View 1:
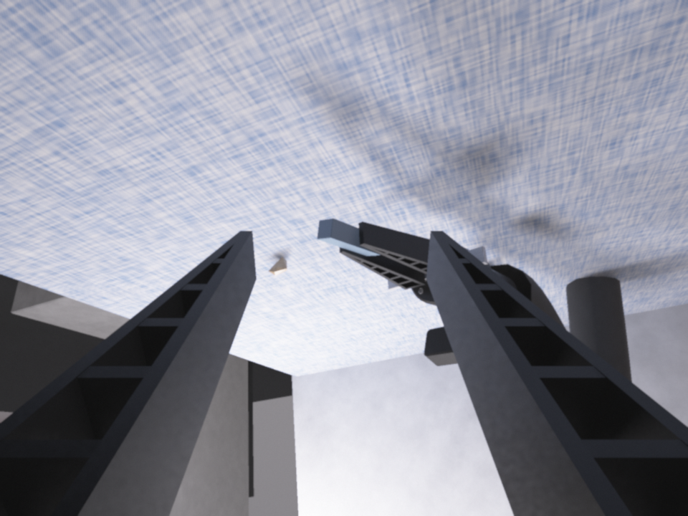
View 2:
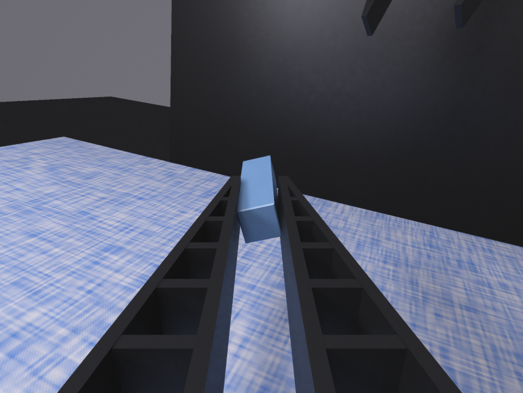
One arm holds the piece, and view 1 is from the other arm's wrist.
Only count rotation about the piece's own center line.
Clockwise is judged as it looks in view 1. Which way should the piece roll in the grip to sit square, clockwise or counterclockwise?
Counterclockwise

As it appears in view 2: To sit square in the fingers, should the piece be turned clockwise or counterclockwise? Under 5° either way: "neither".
Clockwise
